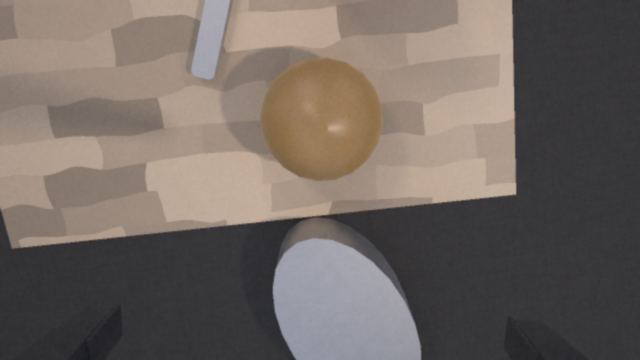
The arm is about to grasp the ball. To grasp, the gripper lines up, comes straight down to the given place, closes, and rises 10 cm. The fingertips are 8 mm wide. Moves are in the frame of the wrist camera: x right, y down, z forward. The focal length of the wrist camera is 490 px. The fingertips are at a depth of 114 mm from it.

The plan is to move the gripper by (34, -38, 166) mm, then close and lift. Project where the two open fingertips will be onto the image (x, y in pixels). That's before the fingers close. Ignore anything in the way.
(298, 169) and (454, 174)

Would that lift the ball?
No
